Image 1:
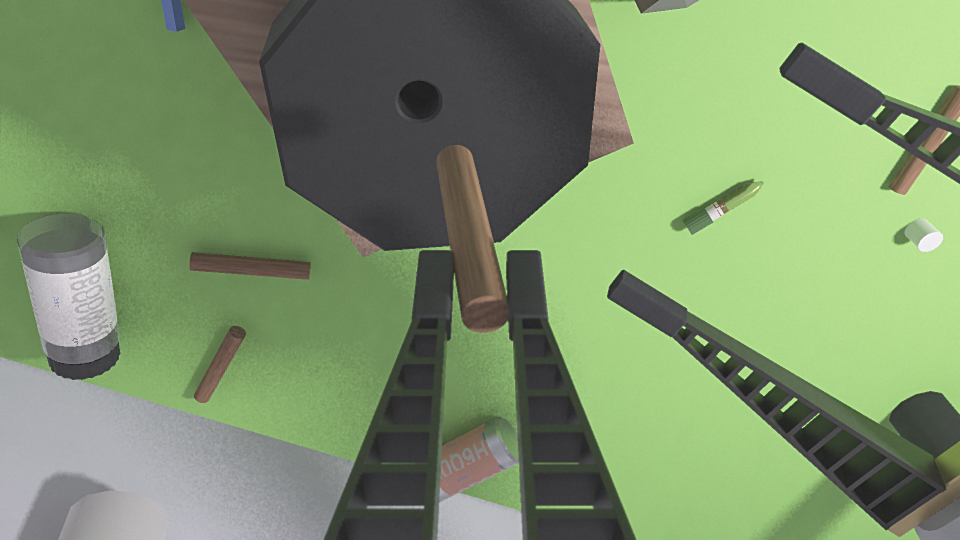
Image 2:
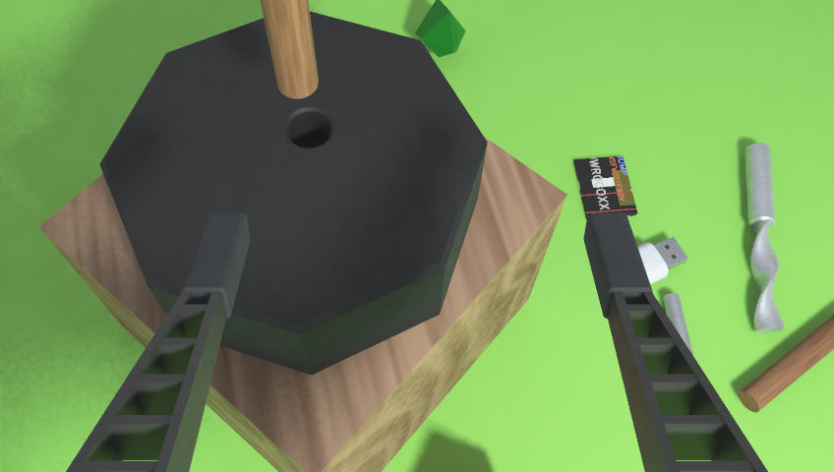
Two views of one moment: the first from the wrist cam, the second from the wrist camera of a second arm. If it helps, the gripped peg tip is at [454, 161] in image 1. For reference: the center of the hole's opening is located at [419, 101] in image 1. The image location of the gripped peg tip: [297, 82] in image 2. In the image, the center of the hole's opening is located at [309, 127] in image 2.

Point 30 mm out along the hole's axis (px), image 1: [423, 147]
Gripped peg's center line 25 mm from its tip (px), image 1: [464, 209]
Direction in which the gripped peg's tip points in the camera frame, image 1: [-0.13, -0.62, 0.78]
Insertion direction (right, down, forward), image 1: [-0.11, -0.62, 0.78]
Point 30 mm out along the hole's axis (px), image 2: [298, 62]
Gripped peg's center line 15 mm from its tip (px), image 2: [291, 43]
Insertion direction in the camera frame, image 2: [-0.02, 0.46, 0.89]
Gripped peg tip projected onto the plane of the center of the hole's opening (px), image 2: [310, 153]
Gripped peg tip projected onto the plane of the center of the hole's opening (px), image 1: [445, 110]
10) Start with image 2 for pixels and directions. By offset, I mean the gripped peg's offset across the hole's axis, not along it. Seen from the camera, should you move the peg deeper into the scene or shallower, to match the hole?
Deeper
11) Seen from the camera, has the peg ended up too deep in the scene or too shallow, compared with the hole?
Too shallow
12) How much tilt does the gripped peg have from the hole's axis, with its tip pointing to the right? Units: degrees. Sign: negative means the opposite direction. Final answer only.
0
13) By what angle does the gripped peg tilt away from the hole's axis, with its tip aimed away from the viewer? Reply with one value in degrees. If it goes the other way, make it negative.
1
